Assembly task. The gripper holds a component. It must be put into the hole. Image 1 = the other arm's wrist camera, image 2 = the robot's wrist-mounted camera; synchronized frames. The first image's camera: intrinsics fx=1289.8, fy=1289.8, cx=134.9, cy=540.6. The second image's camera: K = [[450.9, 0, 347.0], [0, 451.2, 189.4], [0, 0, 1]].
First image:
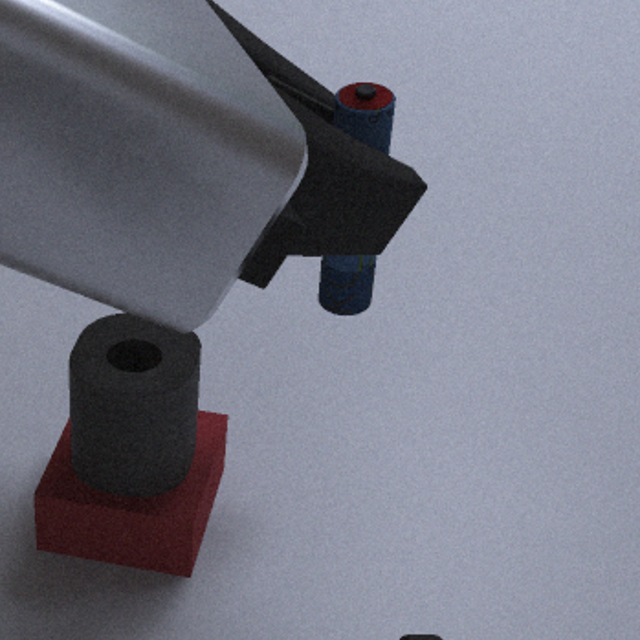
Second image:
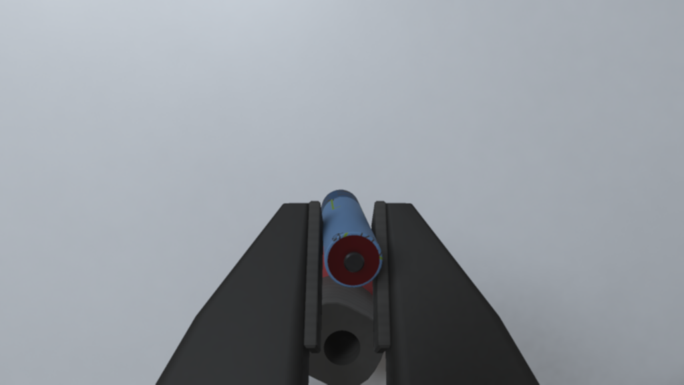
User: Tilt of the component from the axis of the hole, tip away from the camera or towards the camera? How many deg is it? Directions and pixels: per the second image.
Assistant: Towards, 4 degrees

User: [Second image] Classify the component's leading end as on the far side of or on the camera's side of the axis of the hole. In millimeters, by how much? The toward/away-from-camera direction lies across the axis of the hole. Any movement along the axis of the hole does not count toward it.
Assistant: Camera's side, 43 mm

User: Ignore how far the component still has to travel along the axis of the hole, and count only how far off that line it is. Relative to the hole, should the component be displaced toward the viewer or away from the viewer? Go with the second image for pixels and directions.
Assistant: Away from the viewer

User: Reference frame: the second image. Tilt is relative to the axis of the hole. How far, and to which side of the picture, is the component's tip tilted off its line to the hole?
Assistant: 3° to the left

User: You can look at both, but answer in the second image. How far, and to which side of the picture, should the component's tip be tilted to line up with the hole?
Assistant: 3° to the right
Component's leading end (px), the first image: [344, 300]
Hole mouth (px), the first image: [134, 355]
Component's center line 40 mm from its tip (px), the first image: [363, 116]
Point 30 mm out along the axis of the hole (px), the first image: [136, 218]
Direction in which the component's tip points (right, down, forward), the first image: [0.04, 0.67, 0.74]
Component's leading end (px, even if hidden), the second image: [340, 208]
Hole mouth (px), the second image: [342, 347]
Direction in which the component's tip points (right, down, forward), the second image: [-0.07, -0.17, 0.98]
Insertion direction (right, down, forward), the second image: [-0.02, -0.11, 0.99]
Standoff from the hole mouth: 6 mm
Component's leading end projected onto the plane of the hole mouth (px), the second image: [340, 204]
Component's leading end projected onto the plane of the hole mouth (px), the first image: [341, 325]

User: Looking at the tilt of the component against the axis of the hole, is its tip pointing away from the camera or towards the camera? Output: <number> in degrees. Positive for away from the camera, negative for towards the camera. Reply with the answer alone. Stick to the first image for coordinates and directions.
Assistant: 4
